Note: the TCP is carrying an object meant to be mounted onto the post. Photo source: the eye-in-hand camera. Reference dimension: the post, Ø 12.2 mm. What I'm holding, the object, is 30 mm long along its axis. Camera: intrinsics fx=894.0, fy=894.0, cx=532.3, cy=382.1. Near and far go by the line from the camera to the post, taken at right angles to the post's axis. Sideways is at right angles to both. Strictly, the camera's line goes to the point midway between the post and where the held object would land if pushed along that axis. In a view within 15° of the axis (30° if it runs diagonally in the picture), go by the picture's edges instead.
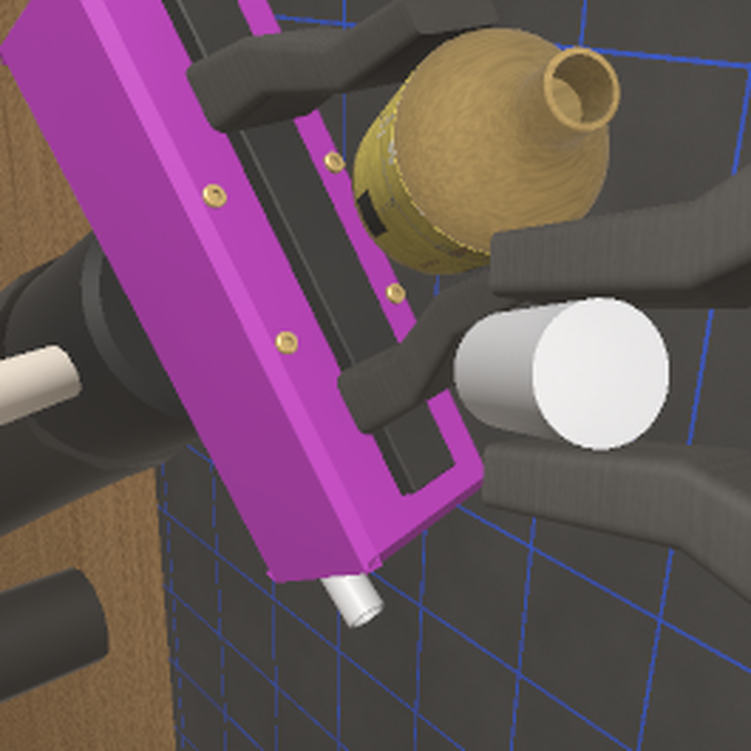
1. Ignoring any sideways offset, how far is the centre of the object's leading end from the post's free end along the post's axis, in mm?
0.2 mm
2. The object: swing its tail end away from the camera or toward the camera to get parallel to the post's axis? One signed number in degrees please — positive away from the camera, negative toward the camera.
0
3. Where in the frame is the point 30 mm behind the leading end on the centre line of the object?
[601, 373]
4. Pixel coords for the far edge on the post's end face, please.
[617, 77]
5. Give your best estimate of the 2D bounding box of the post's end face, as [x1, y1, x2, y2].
[544, 46, 620, 131]
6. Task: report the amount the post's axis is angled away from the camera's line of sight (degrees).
29 deg
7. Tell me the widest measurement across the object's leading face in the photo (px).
117 px
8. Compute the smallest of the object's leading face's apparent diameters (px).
110 px
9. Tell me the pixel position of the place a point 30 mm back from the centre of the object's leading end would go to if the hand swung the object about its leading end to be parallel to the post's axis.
[601, 373]
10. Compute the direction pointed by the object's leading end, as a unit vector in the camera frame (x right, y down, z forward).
[-0.36, -0.02, 0.93]
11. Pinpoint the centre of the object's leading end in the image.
[510, 370]
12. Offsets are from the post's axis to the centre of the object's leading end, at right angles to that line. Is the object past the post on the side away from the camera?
No
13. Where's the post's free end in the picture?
[583, 88]
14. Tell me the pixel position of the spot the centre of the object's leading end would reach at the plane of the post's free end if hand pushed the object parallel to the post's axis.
[509, 370]
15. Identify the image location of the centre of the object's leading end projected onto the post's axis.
[583, 88]
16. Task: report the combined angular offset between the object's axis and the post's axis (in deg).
0 deg
